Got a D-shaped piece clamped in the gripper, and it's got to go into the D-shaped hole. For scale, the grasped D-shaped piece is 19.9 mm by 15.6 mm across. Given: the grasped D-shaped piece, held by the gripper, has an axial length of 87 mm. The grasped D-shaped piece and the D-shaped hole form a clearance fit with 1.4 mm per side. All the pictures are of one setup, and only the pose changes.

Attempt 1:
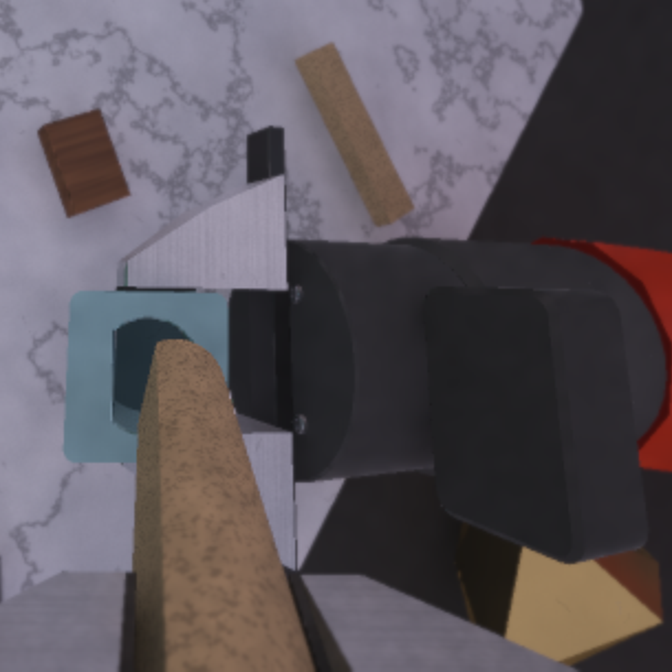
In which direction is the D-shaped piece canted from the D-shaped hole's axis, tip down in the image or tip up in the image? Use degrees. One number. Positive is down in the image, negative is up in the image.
-14
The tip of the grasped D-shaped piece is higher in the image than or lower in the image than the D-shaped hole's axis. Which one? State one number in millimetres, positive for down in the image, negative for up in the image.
1.9
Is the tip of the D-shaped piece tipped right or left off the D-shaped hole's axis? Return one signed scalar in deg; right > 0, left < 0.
2
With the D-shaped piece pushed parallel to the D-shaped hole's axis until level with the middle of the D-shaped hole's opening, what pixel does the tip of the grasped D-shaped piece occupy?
(173, 384)
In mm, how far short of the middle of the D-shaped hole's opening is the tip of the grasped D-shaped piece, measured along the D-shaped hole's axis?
Hard to tell from nearly end-on: about 0 to 11 mm. A side view would settle it.

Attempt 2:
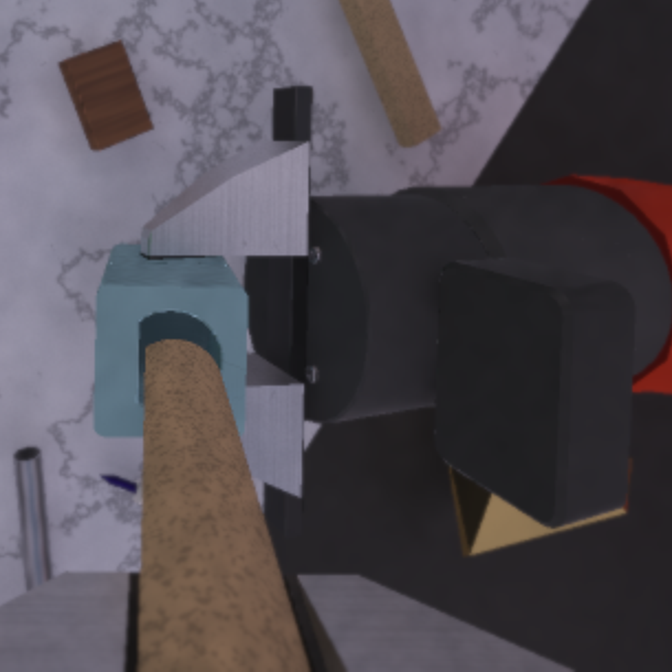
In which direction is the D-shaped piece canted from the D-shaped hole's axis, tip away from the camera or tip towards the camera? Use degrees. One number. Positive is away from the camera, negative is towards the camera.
0
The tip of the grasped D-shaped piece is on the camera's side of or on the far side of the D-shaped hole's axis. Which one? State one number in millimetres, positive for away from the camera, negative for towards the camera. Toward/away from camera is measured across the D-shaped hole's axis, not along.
0.0
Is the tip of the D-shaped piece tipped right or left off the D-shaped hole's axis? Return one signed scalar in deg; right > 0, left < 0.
0
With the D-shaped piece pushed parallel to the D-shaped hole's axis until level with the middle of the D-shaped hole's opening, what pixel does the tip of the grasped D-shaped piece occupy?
(170, 362)
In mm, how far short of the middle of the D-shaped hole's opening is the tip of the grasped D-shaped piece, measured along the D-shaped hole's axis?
14.8 mm

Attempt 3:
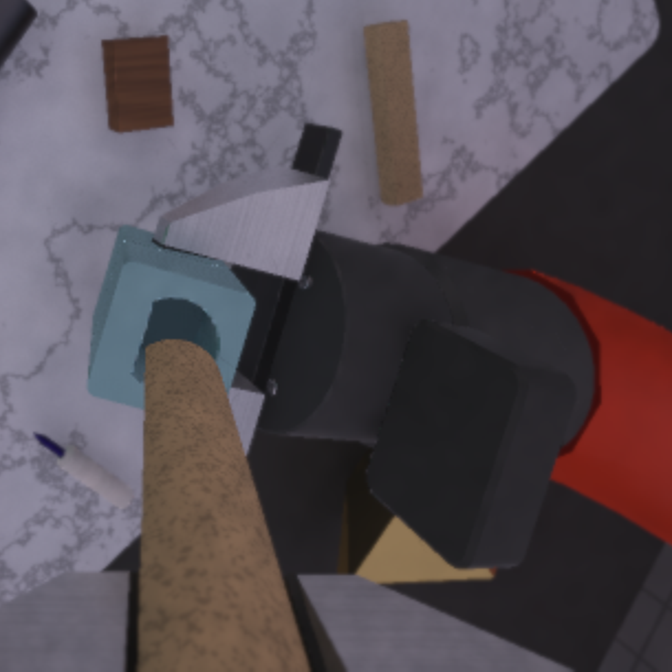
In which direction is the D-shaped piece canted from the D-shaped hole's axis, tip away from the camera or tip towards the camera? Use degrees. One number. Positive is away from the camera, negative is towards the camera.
2
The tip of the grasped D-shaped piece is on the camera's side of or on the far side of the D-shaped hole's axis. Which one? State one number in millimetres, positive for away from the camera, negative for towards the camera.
-1.3
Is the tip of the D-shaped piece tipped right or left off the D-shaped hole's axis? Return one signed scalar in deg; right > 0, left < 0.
3
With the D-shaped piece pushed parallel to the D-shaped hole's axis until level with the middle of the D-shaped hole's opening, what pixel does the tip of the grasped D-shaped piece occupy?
(161, 342)
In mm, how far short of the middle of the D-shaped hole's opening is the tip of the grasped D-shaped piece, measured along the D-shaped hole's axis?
26.7 mm

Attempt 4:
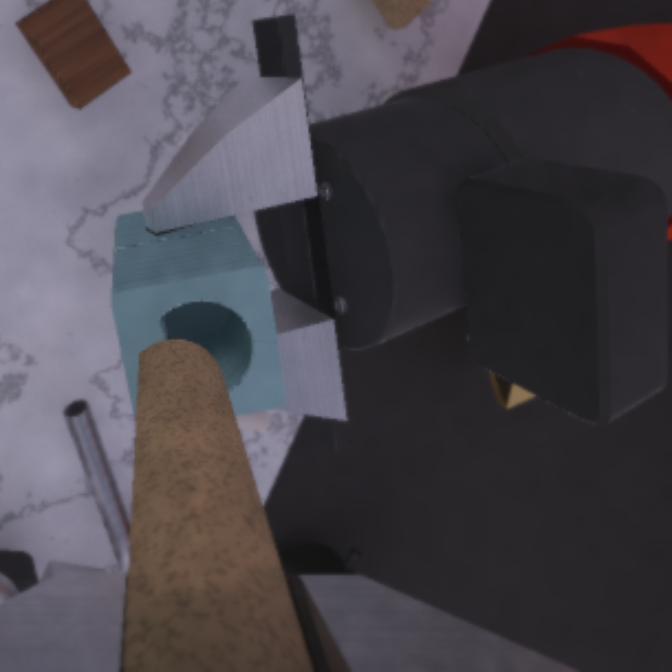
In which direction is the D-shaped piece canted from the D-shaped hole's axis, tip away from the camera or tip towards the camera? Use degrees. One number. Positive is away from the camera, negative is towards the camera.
10
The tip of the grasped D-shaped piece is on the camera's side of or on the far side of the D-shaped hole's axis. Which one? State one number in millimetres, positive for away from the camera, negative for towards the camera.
0.7
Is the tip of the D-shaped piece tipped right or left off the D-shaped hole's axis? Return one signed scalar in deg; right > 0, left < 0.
0
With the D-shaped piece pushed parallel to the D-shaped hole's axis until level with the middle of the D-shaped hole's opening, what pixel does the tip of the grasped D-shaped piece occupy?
(170, 359)
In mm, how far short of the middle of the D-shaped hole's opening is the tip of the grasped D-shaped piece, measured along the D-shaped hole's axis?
11.1 mm

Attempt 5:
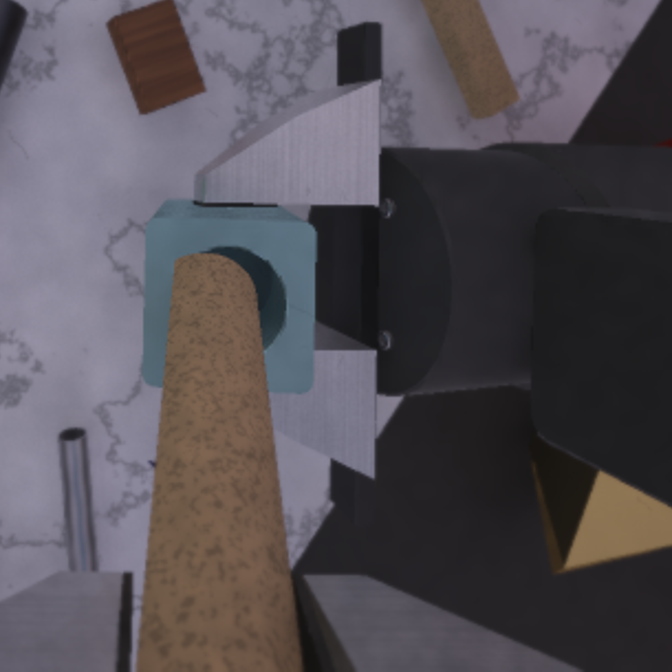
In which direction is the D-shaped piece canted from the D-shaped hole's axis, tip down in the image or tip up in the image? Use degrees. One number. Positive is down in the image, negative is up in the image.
-21
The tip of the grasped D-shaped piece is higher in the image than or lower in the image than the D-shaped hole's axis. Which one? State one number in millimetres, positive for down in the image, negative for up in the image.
-2.1
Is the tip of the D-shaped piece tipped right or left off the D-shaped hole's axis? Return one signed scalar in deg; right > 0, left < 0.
1
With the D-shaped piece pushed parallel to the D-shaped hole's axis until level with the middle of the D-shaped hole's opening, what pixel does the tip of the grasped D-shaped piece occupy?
(203, 293)
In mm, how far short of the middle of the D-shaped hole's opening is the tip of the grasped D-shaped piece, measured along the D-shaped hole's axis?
Hard to tell from nearly end-on: about 0 to 9 mm. A side view would settle it.

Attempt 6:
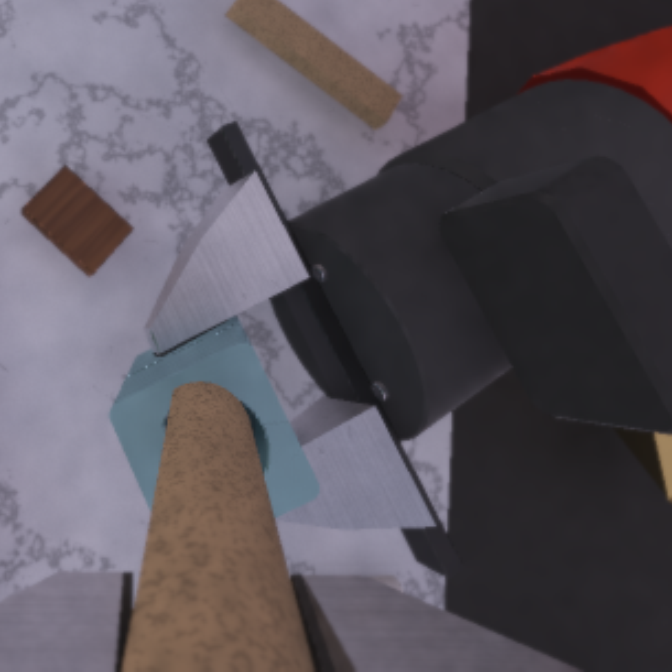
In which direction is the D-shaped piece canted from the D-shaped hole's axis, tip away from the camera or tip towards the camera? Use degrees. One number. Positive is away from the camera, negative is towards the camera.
0
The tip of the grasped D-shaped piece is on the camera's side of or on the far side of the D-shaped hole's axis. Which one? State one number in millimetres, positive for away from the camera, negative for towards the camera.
-5.4
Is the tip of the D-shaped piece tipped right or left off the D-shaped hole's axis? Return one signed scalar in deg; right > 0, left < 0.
0
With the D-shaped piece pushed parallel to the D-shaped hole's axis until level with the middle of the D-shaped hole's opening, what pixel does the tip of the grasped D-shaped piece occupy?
(200, 423)
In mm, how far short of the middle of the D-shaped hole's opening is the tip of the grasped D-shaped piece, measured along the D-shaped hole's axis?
6.8 mm

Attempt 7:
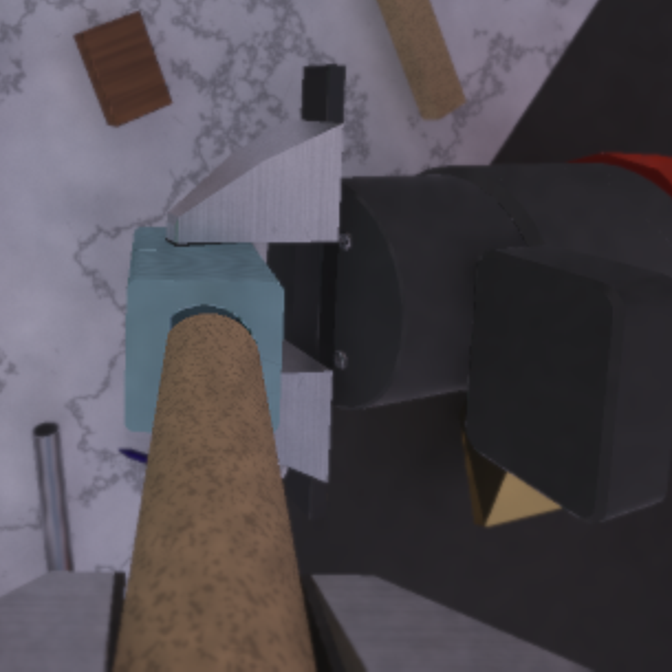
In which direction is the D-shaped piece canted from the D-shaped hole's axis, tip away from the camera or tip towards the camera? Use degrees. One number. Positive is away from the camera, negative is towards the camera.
-1
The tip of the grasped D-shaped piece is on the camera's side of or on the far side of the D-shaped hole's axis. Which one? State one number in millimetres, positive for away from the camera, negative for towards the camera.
-3.5
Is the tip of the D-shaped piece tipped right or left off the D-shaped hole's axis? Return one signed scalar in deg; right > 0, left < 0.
6
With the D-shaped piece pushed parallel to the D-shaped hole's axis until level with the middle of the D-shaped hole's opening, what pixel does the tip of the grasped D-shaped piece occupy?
(204, 341)
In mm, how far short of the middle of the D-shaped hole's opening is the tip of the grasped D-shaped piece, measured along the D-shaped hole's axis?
10.7 mm

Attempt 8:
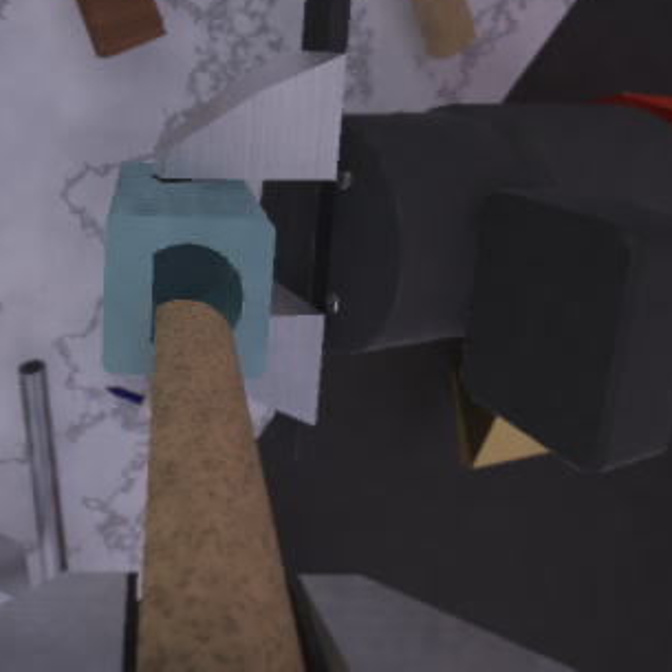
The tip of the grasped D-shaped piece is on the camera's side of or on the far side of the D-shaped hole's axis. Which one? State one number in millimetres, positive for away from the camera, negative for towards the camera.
8.3
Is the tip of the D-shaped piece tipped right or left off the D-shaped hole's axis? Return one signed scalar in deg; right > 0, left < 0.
1
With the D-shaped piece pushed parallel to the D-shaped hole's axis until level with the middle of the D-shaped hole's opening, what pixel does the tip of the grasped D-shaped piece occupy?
(183, 338)
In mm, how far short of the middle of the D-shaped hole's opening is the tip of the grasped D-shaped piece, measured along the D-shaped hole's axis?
3.9 mm
